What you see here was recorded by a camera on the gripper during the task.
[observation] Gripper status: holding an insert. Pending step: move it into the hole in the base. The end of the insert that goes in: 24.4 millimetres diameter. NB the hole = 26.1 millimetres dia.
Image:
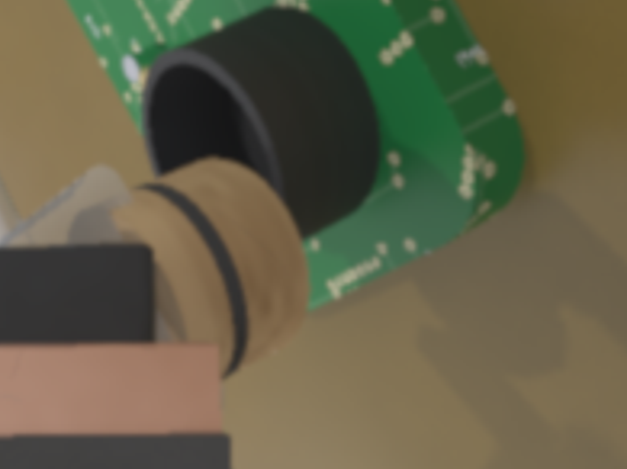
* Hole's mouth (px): (207, 164)
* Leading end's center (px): (241, 255)
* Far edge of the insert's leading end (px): (195, 274)
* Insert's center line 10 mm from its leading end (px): (175, 286)
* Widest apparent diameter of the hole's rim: 205 px
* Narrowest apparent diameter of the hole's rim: 106 px
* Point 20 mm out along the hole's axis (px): (79, 228)
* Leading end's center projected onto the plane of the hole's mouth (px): (282, 234)
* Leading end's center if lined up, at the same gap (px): (168, 183)
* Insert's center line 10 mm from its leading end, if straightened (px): (175, 292)
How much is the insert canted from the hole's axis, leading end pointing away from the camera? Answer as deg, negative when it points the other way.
+4
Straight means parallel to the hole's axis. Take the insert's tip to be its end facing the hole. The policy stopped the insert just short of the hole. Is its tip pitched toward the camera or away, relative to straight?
Its tip is pitched away from the camera.
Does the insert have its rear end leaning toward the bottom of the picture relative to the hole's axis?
No
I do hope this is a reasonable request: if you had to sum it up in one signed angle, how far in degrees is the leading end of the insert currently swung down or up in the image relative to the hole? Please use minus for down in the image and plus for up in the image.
-3°
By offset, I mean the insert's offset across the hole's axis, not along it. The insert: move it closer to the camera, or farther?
Farther
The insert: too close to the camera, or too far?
Too close
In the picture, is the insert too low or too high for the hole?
It's too low in the picture.
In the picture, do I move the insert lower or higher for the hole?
Move it higher in the picture.
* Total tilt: 5°
